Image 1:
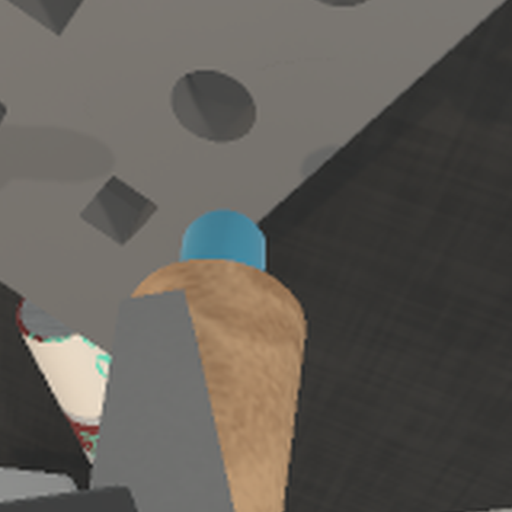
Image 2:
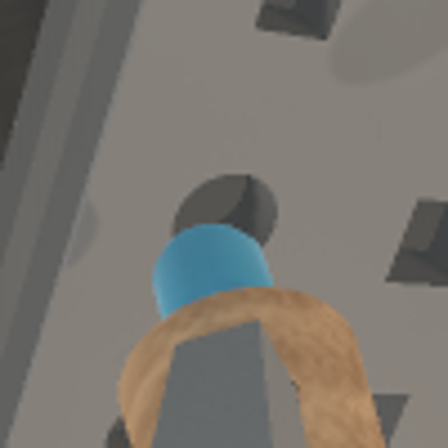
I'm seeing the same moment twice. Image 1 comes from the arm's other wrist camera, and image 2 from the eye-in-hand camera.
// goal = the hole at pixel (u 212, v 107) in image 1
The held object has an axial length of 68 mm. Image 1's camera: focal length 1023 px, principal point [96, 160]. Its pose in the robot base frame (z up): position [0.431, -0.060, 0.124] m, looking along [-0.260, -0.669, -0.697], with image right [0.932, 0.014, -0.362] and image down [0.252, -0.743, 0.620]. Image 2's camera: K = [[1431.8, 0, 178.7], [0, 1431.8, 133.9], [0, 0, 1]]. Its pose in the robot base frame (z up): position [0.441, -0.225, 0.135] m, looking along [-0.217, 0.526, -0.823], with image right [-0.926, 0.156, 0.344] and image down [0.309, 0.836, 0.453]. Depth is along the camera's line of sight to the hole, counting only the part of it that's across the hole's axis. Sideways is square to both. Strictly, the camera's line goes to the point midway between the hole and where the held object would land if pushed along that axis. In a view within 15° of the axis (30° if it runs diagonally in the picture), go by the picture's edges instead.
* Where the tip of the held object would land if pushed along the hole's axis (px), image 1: [255, 163]
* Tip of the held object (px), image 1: [225, 236]
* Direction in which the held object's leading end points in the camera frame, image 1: [0.17, -0.60, 0.78]
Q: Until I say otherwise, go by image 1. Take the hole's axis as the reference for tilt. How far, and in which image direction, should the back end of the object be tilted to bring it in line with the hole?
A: 10° to the left
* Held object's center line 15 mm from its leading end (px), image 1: [215, 325]
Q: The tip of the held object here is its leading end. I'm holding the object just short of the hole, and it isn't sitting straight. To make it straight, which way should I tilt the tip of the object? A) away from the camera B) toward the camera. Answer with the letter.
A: B
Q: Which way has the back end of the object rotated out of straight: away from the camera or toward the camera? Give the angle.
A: Toward the camera, 7°
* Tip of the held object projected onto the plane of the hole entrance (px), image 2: [152, 182]
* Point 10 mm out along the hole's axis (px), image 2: [264, 277]
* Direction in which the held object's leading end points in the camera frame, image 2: [-0.17, -0.57, 0.81]
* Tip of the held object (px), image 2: [206, 260]
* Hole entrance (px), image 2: [225, 223]
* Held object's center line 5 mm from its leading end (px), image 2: [216, 298]
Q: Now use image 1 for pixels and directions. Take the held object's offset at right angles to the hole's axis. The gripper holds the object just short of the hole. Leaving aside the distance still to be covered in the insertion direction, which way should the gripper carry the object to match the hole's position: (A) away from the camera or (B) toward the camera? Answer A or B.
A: B
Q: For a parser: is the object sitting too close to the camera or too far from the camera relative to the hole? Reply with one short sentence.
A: It is too far from the camera.
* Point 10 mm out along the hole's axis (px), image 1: [189, 155]
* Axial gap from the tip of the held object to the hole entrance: 14.3 mm
